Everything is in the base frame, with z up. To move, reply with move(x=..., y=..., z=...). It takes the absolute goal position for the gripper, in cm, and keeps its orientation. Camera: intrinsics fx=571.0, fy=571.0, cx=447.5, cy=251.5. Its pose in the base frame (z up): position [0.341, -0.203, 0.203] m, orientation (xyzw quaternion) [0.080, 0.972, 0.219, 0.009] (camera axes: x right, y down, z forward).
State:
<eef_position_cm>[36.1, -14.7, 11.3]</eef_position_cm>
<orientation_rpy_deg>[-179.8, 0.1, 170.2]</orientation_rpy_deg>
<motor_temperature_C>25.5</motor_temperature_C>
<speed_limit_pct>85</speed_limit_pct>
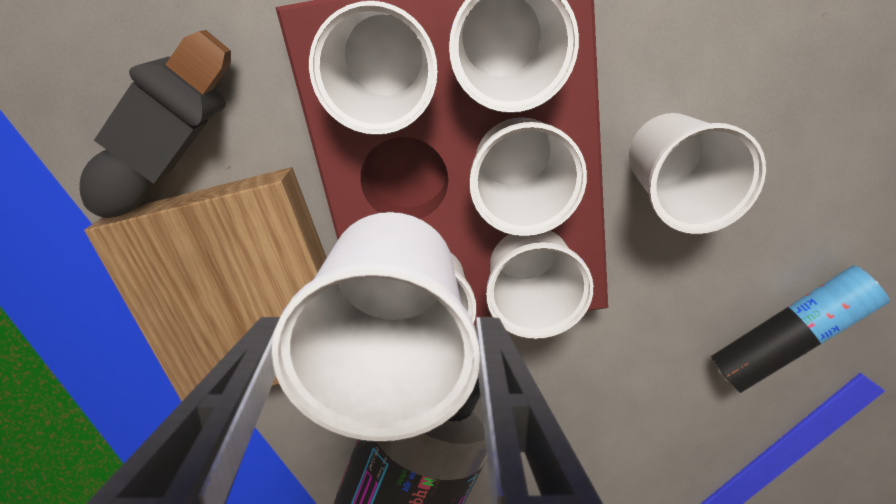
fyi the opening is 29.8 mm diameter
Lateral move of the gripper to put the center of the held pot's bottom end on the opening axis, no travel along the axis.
move(x=36.2, y=-14.5, z=11.3)
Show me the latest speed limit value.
85%
